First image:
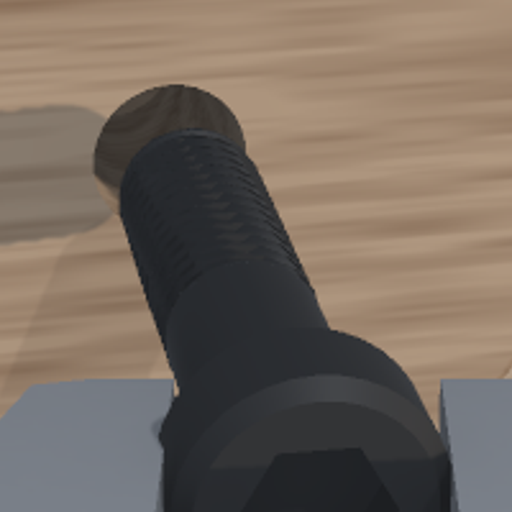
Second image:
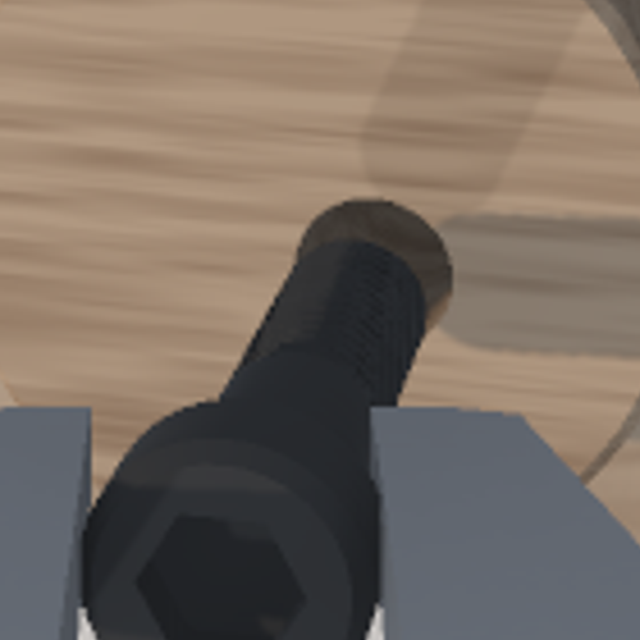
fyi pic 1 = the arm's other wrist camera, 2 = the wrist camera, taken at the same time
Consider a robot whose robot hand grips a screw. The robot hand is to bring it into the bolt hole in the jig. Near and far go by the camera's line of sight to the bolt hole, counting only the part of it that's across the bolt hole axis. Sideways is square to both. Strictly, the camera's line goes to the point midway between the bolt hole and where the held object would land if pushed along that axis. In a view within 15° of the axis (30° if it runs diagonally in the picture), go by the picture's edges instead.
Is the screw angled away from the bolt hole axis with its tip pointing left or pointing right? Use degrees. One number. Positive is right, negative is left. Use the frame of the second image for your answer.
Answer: -1

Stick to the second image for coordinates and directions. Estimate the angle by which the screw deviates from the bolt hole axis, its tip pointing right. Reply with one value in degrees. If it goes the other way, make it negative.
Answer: -1

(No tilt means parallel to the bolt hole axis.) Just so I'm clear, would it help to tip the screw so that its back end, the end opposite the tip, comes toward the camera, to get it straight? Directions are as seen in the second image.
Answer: No
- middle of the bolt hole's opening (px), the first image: (170, 159)
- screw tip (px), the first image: (188, 192)
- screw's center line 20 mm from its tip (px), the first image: (253, 357)
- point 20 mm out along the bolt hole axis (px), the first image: (247, 293)
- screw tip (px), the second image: (354, 308)
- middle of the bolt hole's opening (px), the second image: (373, 274)
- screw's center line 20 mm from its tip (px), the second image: (286, 452)
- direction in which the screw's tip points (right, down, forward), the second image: [0.20, -0.17, 0.97]
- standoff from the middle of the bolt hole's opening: 5.2 mm
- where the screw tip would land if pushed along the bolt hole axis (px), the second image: (373, 273)
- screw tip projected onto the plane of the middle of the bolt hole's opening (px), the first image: (170, 160)
